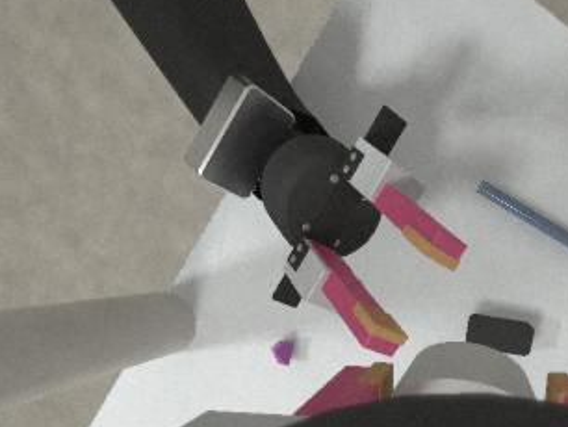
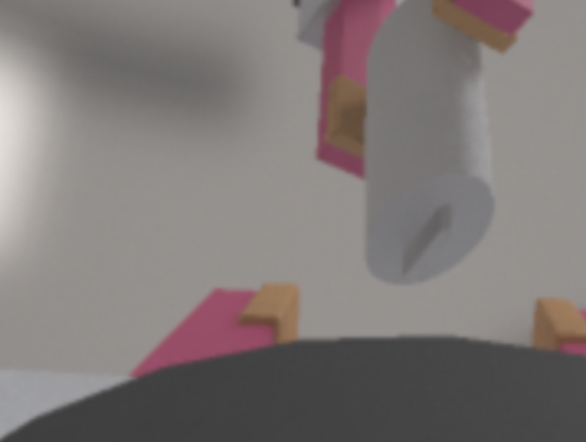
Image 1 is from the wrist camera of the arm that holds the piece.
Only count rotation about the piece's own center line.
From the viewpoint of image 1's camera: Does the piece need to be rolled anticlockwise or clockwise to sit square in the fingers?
Anticlockwise

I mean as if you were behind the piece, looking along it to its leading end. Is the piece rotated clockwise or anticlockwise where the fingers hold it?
Clockwise
